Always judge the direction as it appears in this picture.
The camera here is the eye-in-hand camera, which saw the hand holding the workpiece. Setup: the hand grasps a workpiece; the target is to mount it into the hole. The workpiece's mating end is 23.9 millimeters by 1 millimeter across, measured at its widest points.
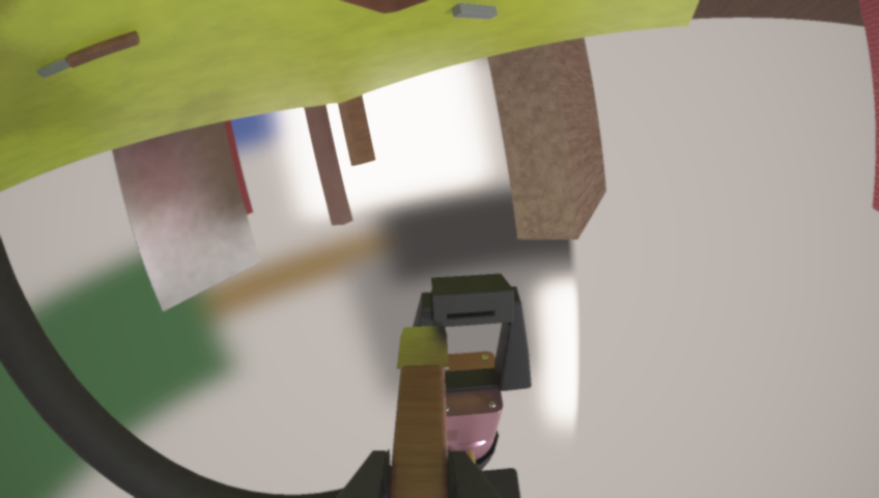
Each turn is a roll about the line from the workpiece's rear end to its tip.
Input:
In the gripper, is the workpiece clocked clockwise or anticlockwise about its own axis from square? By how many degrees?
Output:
4.6 degrees anticlockwise
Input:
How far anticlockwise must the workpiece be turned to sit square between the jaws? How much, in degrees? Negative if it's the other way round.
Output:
-4.6
